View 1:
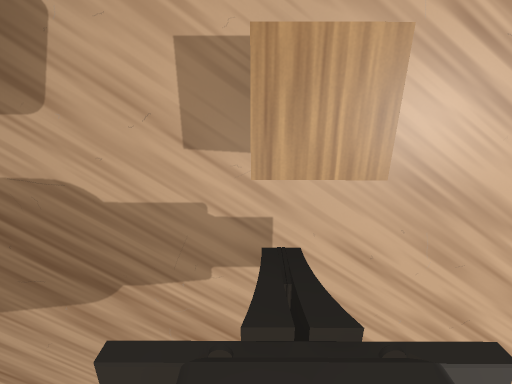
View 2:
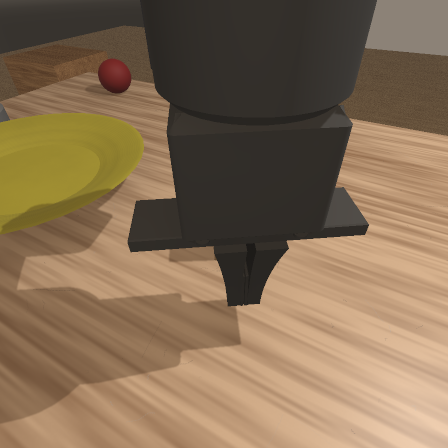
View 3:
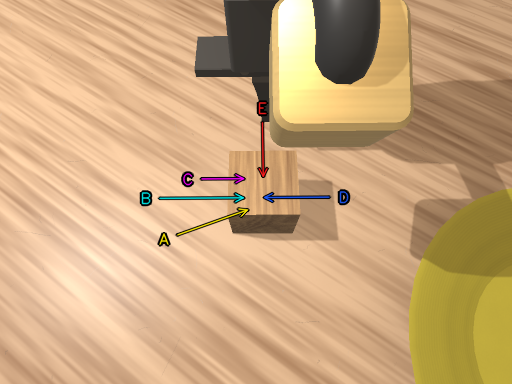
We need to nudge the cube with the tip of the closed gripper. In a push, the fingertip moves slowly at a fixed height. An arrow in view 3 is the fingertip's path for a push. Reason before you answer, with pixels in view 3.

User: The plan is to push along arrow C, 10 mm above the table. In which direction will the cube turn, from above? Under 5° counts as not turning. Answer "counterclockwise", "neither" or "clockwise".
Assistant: Center of mass: [262, 194]
Path: [201, 178] to [243, 178]
Looking along the push, its line passes 15 mm left of the center of mass.
Pushing on the left turns it clockwise.
Answer: clockwise
